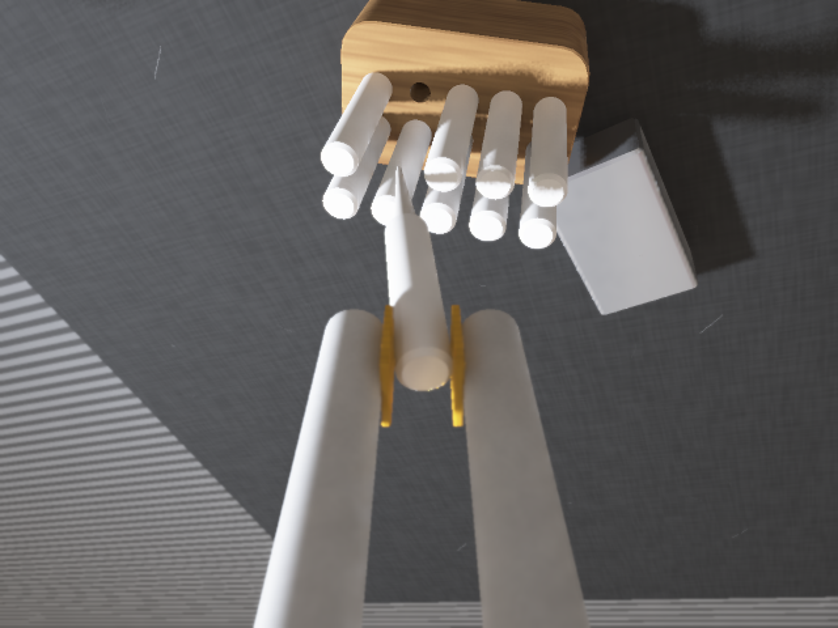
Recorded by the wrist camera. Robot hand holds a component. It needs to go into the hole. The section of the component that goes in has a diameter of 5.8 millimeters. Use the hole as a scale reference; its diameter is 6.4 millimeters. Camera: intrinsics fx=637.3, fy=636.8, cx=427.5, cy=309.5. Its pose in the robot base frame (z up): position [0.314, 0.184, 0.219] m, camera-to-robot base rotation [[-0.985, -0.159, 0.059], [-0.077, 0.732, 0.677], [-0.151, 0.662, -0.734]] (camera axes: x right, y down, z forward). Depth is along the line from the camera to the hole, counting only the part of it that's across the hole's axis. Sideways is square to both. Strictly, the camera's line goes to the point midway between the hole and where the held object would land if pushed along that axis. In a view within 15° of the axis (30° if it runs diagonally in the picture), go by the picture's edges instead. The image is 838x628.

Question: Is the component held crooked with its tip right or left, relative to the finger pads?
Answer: left
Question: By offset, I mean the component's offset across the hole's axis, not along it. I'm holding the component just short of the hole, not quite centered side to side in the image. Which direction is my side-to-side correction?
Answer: Leftward.
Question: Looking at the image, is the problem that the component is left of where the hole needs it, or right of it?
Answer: It's right of it.
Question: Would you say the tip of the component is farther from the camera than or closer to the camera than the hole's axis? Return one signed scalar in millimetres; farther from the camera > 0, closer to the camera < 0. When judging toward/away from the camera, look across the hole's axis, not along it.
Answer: +2.7
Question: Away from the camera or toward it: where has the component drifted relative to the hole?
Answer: Away from it
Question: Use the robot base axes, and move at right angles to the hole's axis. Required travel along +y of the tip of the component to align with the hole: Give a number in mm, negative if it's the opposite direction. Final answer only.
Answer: -3.1
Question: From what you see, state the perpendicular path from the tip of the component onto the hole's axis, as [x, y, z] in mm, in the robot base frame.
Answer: [1.1, -3.1, 0.0]
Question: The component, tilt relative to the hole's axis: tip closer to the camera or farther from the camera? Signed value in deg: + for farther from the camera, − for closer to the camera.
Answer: +9.7
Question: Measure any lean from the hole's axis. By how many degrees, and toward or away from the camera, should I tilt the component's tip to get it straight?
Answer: 9.7 degrees, toward the camera.
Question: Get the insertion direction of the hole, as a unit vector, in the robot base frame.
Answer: [0.00, 0.00, -1.00]
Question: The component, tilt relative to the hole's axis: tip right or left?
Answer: left
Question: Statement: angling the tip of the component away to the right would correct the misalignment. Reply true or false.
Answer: true
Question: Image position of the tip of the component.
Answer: [398, 167]
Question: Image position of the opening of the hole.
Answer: [420, 92]
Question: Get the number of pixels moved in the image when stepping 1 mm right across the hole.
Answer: 3.4
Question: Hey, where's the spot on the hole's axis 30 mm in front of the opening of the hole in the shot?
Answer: [402, 139]
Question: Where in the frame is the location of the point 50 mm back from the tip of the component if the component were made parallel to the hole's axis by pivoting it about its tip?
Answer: [352, 292]
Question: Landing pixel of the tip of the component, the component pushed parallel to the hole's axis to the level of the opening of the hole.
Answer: [422, 103]
